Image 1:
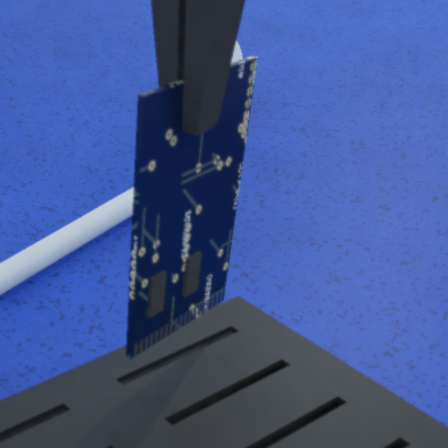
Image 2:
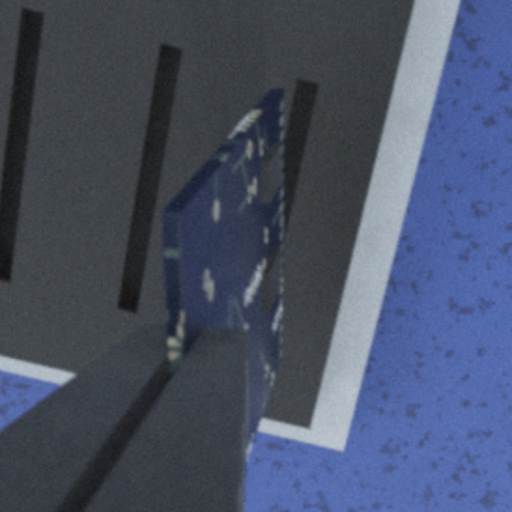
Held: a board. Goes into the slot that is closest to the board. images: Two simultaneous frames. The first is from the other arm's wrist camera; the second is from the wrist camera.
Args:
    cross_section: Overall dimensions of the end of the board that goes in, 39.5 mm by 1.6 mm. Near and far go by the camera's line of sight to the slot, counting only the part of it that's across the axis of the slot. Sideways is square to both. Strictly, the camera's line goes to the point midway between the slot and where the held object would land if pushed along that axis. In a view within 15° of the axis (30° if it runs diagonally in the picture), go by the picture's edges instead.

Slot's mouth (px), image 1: (179, 354)
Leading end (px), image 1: (177, 327)
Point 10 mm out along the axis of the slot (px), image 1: (181, 322)
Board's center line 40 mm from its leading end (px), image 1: (191, 177)
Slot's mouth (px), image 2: (278, 217)
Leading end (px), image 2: (278, 227)
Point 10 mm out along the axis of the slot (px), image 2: (269, 234)
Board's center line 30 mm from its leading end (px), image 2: (241, 302)
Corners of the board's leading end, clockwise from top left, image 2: (272, 87), (284, 88), (283, 354), (272, 354)
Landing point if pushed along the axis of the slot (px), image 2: (285, 213)
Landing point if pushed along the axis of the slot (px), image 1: (175, 353)
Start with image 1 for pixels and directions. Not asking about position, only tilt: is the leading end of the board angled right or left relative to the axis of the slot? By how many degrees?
Left, 2°
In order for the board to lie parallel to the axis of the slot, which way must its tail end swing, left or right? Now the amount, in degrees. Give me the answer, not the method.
Left, 2°
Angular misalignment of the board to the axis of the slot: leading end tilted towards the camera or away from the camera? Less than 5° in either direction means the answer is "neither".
neither
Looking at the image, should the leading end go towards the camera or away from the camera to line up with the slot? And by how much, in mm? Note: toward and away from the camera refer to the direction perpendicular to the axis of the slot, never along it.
0 mm
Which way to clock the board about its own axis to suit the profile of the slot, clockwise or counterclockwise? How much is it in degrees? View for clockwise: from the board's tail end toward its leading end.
Clockwise, 11°
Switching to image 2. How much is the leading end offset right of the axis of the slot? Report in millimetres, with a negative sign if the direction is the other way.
1
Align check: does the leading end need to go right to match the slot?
No
